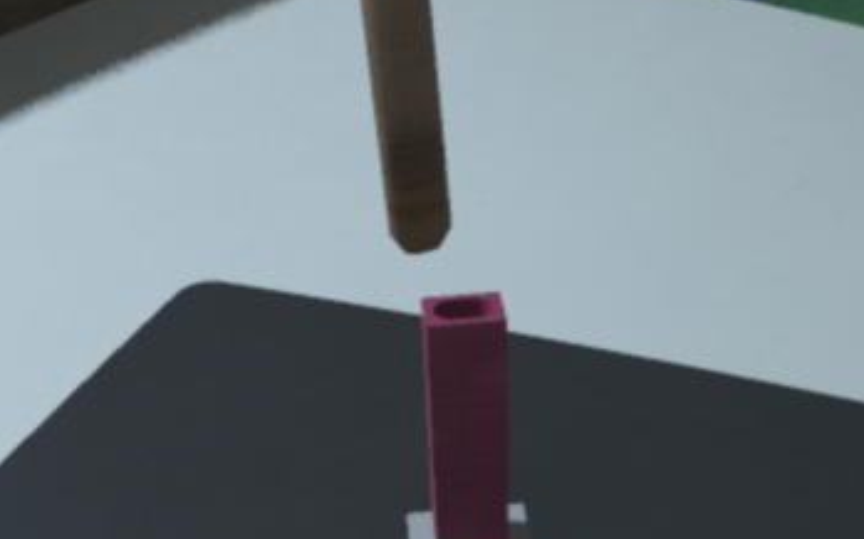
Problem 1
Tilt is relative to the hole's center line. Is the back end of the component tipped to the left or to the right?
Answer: left
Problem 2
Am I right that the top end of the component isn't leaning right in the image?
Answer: Yes
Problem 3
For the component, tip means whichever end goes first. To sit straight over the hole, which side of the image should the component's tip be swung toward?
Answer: Left
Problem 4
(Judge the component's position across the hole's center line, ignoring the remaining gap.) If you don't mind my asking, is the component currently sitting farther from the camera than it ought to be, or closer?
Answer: closer
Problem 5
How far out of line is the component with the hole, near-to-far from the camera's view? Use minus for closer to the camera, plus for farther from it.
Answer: -24 mm
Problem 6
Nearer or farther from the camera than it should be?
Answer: nearer
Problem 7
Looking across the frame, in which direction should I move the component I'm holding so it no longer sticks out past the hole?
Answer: To the right.
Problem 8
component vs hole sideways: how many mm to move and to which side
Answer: 8 mm, right
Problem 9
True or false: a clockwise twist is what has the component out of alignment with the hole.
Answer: False
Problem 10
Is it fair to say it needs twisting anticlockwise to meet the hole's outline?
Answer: No
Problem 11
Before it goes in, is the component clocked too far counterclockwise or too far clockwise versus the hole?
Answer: counterclockwise
